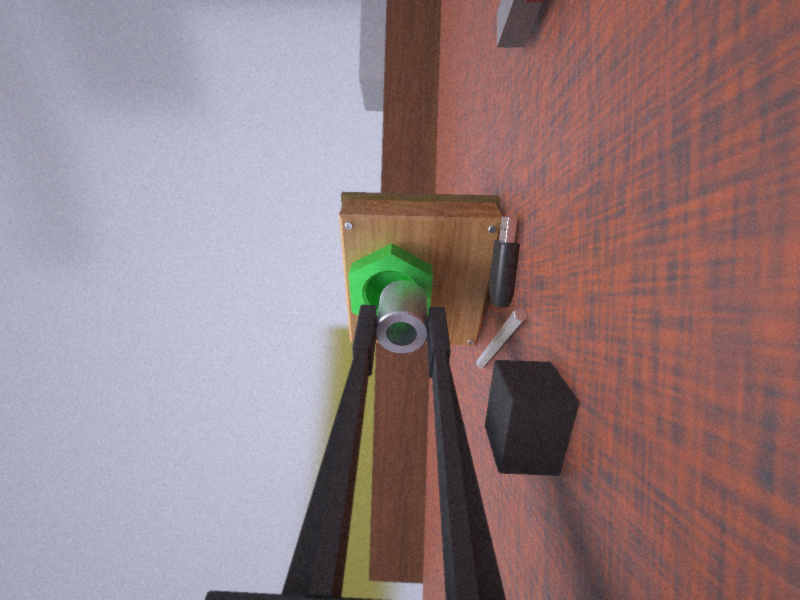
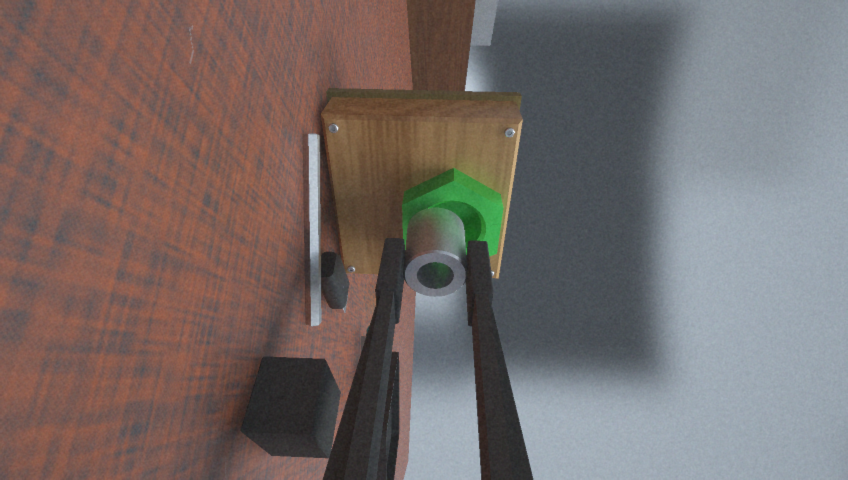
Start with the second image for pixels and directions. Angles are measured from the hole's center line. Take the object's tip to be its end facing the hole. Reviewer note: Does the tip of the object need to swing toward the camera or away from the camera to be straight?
The tip needs to swing 2° away from the camera.

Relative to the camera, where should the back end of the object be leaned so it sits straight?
Toward the camera

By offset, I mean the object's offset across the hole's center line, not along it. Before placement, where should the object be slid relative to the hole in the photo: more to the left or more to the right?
It should be slid more to the right.

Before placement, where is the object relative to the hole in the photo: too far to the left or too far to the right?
It's too far to the left.

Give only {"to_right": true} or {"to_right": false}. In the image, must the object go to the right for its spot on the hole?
{"to_right": true}

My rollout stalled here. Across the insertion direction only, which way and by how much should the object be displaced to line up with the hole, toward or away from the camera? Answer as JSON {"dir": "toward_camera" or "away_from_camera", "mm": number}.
{"dir": "away_from_camera", "mm": 1.7}
